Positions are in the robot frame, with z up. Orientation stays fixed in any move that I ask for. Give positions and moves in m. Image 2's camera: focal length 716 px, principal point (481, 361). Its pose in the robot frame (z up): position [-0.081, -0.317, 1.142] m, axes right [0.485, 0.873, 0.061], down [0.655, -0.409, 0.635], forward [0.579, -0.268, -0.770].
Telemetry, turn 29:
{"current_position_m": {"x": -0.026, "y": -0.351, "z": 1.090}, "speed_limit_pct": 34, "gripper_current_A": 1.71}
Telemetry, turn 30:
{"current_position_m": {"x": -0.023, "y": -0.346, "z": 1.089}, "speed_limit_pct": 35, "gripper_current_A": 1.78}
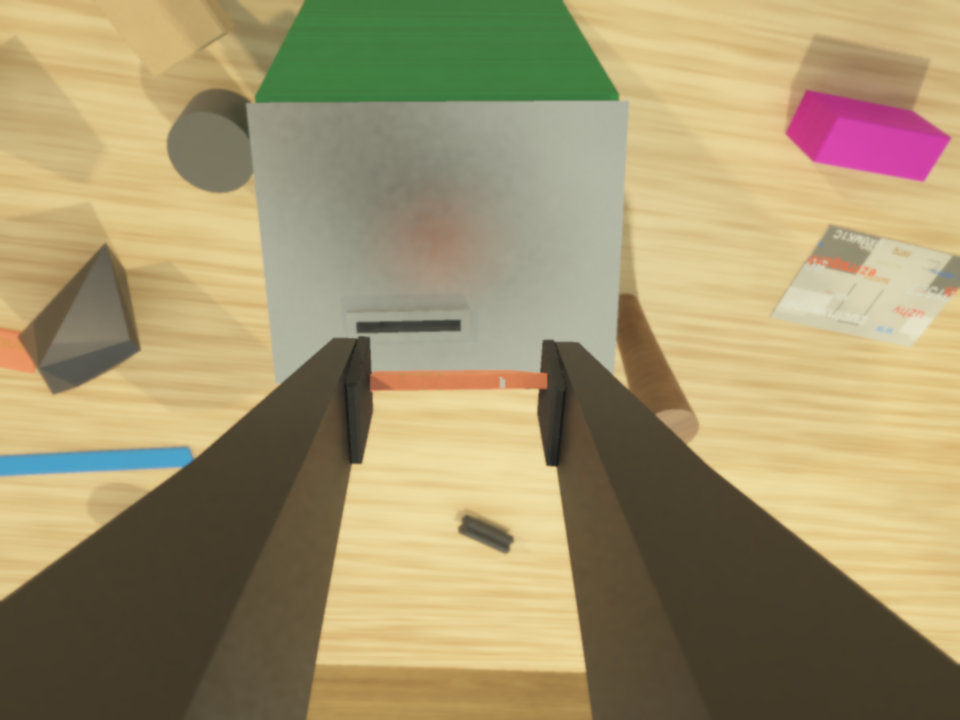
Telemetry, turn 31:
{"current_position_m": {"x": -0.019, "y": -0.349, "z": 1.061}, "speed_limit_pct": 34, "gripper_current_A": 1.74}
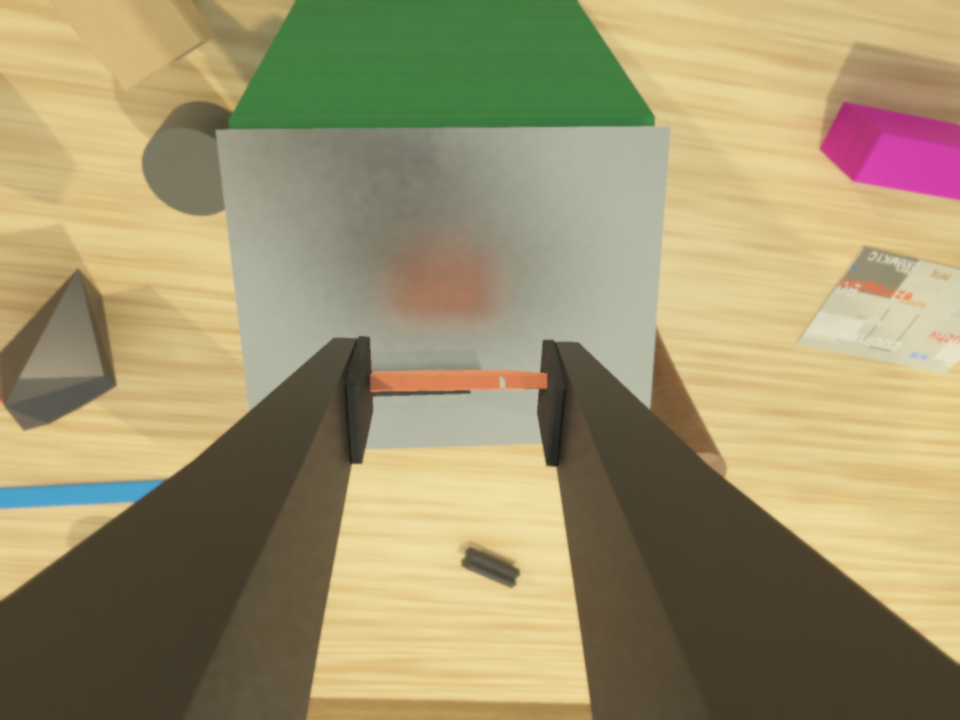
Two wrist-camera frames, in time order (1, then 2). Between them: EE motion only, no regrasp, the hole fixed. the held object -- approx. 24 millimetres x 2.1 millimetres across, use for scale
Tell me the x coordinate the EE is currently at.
-0.019
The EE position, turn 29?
{"x": -0.026, "y": -0.351, "z": 1.090}
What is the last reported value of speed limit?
34%
